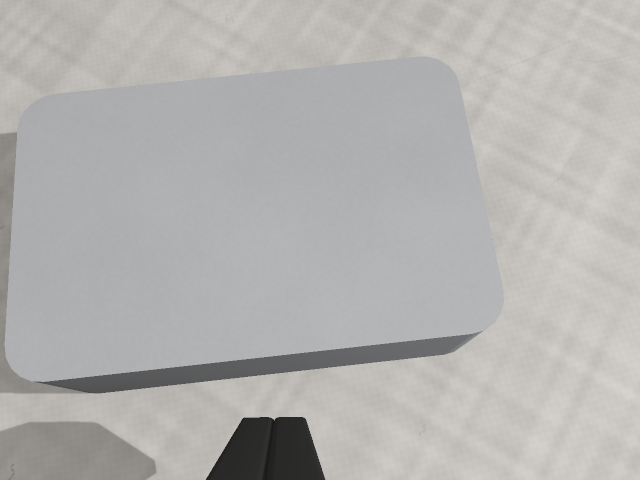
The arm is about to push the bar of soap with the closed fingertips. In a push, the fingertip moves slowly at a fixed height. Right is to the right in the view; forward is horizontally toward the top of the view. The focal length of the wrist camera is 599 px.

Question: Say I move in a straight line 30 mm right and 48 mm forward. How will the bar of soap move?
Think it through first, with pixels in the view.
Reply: The push goes from [276, 441] to [423, 198].
In the view, it goes mostly up.
The center of mass is at [255, 228]. Projected to the push's height, it's at [252, 218].
The push's line passes right of the center of mass.
Pushing up, right of the center of mass, turns it counterclockwise.
Answer: It slides, and turns counterclockwise by about 30° (seen from above).
